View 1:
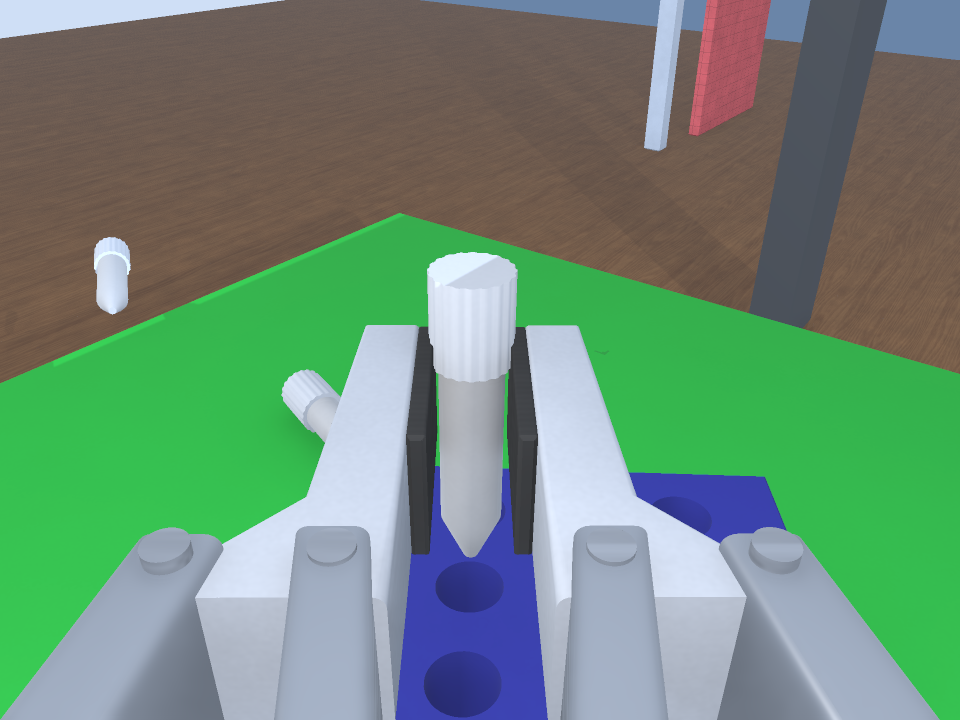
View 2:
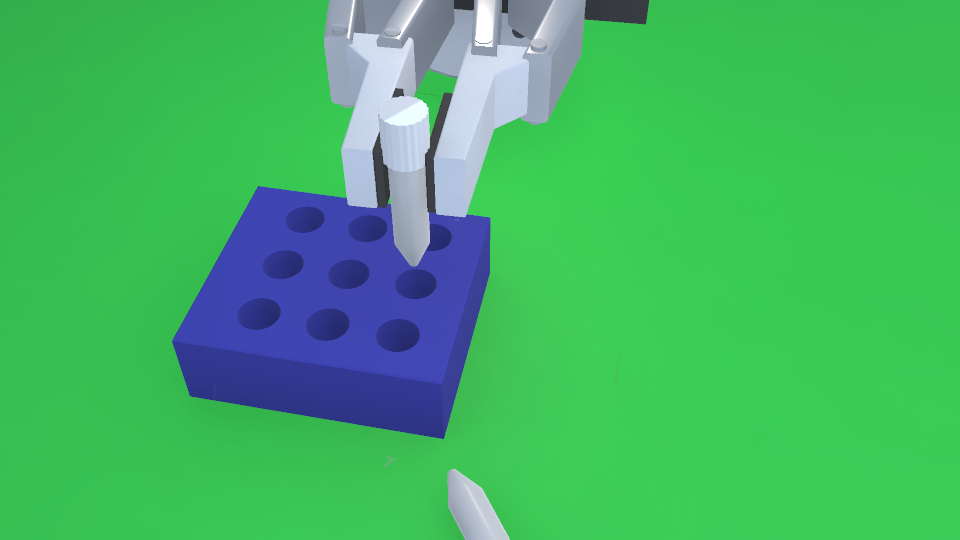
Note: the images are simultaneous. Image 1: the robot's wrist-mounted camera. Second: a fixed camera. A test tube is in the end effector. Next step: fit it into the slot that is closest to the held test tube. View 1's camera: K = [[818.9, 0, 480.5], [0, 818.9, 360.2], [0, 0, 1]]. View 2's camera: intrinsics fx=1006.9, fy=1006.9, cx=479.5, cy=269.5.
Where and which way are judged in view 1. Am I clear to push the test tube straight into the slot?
Yes. It's lined up and straight, so push it straight in.

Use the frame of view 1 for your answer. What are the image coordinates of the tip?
(470, 552)

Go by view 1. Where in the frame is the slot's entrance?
(469, 586)

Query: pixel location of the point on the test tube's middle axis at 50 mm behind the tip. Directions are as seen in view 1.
(472, 274)

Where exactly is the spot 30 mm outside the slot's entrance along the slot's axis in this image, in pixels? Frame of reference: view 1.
(469, 443)

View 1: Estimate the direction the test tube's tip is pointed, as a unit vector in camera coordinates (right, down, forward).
[-0.01, 0.86, 0.51]

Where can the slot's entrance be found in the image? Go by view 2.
(415, 283)

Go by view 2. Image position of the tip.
(413, 263)

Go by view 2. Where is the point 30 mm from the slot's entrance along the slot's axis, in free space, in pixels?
(410, 202)

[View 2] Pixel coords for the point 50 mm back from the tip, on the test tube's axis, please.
(403, 113)

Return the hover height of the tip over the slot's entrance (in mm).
8 mm

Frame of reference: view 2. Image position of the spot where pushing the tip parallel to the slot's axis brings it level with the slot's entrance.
(415, 283)

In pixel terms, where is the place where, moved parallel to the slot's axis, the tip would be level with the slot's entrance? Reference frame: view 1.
(470, 586)
